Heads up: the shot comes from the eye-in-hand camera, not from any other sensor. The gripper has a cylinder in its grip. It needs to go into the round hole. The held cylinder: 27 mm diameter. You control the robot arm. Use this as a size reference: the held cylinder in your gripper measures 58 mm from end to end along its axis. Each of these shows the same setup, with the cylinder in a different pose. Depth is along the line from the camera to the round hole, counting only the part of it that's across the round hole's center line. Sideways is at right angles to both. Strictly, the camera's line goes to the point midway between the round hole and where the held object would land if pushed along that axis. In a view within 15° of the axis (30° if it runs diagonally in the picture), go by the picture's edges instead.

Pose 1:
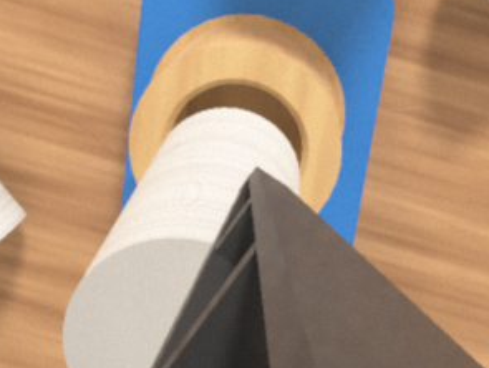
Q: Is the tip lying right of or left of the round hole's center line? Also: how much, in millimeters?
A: 0 mm
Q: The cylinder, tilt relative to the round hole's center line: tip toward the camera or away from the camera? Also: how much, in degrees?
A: 0.0°
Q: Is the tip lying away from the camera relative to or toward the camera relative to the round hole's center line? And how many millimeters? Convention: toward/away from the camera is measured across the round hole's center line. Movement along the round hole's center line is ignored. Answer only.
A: 0 mm

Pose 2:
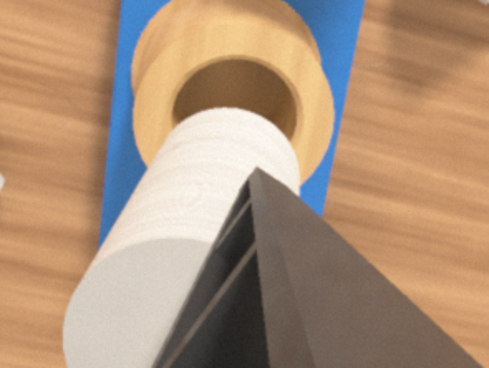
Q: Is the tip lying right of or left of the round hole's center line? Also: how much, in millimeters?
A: left, 3 mm
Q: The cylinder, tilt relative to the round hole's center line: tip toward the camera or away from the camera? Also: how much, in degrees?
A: away, 7.3°
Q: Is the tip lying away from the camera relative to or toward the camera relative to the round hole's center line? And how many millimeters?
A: 0 mm

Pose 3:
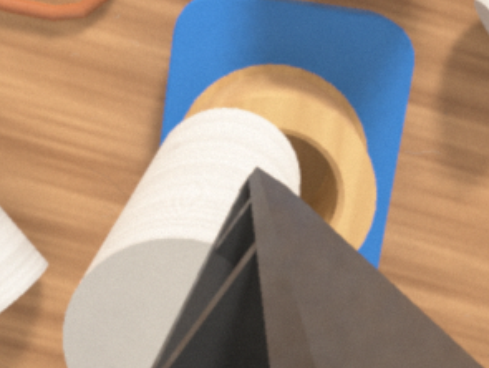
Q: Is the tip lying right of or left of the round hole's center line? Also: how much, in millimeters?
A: left, 9 mm
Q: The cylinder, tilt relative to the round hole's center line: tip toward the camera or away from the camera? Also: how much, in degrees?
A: toward, 2.8°
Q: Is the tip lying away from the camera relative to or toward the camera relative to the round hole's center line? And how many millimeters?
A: toward, 10 mm

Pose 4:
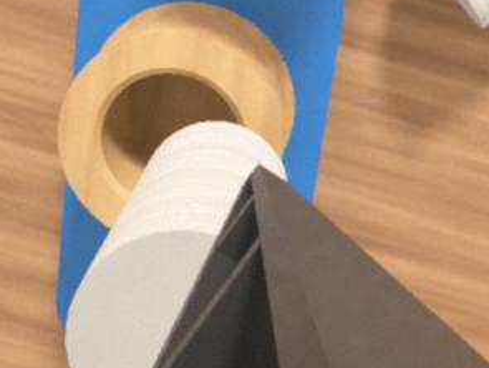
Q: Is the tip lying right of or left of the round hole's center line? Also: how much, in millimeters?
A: right, 12 mm
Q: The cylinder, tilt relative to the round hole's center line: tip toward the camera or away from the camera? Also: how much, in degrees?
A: away, 4.1°
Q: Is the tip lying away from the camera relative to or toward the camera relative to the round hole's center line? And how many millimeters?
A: away, 2 mm

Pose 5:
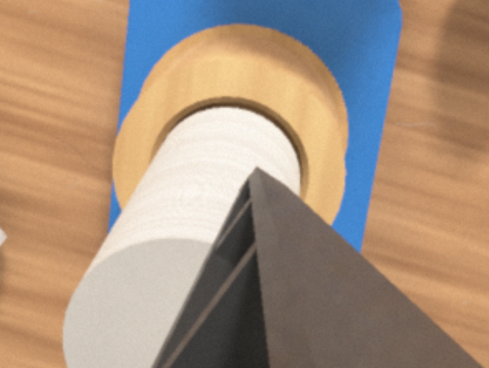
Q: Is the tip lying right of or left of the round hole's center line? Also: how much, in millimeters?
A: 0 mm
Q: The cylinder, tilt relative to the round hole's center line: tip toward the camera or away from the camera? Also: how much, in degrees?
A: toward, 0.1°
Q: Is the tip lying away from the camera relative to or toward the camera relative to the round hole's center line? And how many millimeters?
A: 0 mm

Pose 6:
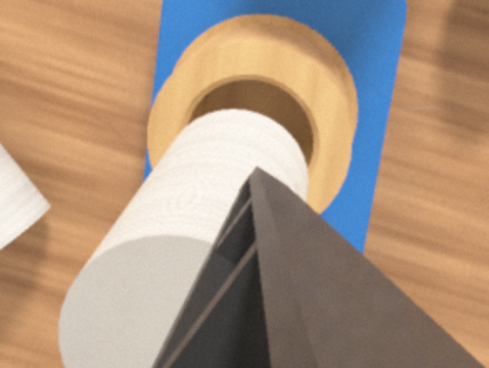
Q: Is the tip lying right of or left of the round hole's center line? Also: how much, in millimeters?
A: 0 mm
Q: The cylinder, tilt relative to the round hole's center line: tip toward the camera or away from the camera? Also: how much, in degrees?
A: 0.0°
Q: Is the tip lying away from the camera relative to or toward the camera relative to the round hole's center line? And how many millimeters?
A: 0 mm

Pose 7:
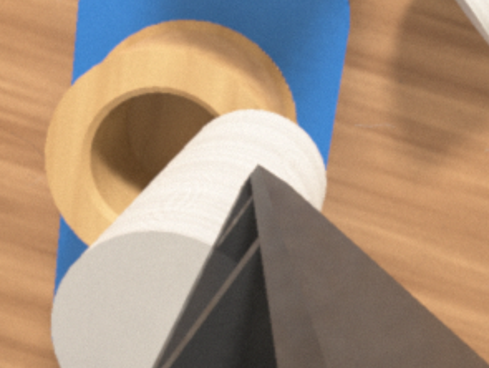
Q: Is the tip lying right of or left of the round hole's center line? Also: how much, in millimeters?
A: right, 17 mm
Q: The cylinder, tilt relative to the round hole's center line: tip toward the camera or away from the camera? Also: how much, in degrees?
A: toward, 2.8°

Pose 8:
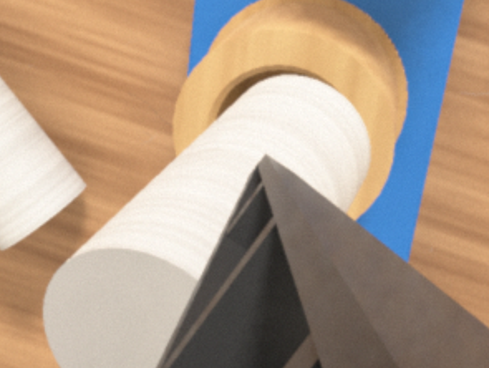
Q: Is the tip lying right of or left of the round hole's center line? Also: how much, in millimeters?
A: right, 3 mm
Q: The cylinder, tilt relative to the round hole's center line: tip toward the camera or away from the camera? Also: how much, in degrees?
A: toward, 8.1°
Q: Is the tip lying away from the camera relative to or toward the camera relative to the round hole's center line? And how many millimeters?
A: toward, 5 mm
